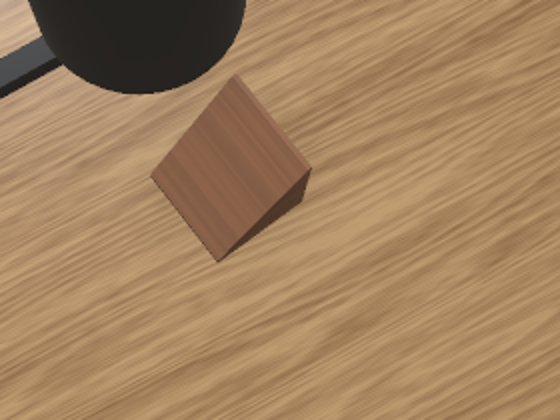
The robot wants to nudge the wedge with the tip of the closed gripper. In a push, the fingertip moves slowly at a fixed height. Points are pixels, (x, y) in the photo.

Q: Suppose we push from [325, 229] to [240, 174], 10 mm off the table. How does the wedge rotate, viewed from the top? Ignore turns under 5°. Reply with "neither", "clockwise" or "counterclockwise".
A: neither
